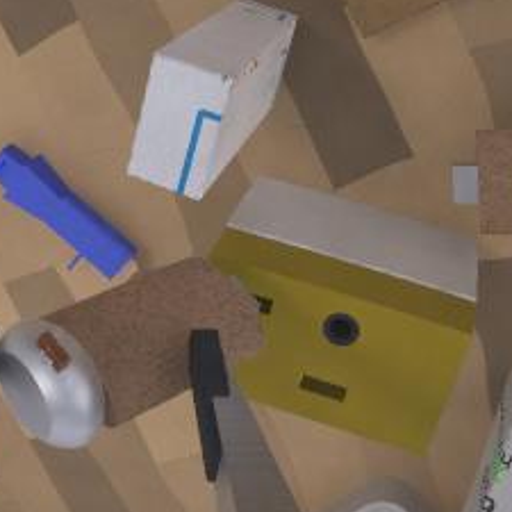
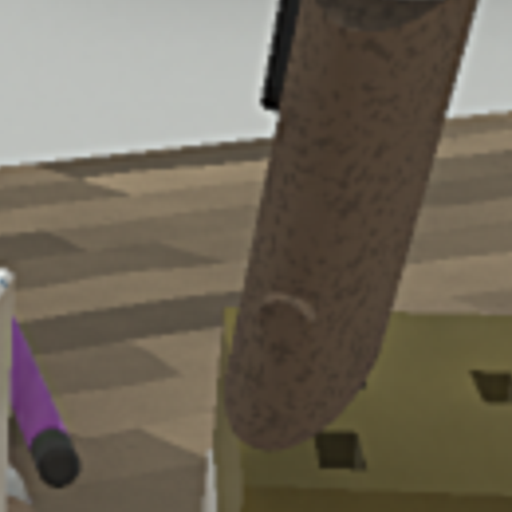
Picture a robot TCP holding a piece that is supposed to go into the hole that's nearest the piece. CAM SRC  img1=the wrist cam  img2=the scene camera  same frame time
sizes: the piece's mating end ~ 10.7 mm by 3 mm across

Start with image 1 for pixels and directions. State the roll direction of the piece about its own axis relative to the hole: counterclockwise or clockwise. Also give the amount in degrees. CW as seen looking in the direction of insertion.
Clockwise, 18°

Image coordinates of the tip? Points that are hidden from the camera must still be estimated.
[245, 293]

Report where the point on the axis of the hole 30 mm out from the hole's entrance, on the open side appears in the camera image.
[215, 364]

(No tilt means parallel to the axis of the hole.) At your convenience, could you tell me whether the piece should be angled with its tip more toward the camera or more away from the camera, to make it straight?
Away

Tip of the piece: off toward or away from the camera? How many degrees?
Toward, 11°

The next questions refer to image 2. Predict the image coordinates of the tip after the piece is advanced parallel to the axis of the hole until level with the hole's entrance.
[289, 449]

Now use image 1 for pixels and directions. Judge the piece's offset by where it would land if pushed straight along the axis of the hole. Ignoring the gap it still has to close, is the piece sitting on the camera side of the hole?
Yes

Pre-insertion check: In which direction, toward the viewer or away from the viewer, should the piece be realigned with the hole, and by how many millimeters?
Away from the viewer, 4.5 mm

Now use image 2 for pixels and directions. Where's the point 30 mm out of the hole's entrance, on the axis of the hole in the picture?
[374, 132]

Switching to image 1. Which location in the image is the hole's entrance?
[248, 300]

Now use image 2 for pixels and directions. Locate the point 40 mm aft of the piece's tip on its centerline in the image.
[380, 46]

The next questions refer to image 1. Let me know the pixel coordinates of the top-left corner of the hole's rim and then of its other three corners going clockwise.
[226, 286], [273, 300], [269, 315], [223, 301]

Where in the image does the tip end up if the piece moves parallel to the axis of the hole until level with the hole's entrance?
[250, 284]

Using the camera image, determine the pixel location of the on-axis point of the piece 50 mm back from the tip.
[80, 369]

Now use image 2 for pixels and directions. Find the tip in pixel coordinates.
[294, 398]

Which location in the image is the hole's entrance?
[339, 450]

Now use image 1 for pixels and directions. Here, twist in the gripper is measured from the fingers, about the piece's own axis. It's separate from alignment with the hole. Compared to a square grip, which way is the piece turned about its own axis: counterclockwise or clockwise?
Clockwise

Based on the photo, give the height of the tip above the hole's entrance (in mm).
5.1 mm
